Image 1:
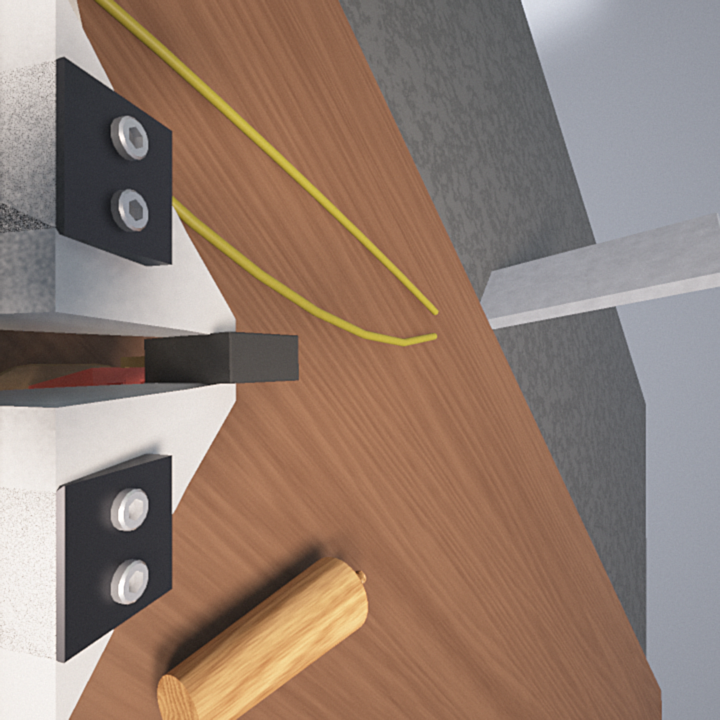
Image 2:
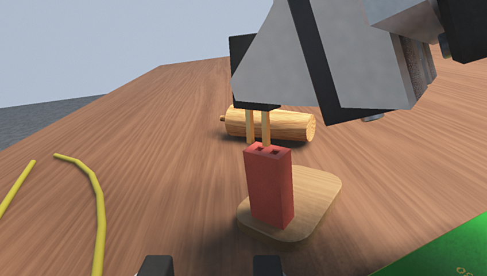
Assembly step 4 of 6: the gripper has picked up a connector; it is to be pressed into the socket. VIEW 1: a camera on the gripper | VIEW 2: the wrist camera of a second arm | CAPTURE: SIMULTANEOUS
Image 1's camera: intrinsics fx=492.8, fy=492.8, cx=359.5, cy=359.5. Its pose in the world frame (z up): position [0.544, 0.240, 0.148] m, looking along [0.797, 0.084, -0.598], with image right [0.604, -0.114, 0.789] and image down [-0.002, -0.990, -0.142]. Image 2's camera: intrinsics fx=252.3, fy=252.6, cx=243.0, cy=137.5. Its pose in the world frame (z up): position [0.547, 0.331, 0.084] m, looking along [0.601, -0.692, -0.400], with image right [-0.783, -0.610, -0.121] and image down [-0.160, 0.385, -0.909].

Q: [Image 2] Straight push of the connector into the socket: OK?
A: Not yet. Tilt the connector's tail end 3.4 deg left and 5.9 deg closer to the camera, pivoting on its tip. Move the connector 3 mm right and 5 mm farther from the camera. Then push it straight in.
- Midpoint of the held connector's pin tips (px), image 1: (142,362)
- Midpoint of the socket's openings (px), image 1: (133,389)
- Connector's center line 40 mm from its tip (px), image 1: (257,358)
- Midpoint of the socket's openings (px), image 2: (266,149)
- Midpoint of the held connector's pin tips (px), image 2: (258,144)
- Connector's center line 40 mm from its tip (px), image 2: (254,42)
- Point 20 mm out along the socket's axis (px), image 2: (262,106)
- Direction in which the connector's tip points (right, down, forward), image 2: [0.06, 0.95, 0.31]
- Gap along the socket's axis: 5 mm
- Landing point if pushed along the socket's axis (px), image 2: (259,155)
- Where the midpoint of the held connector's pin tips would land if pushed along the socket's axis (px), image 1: (130,365)
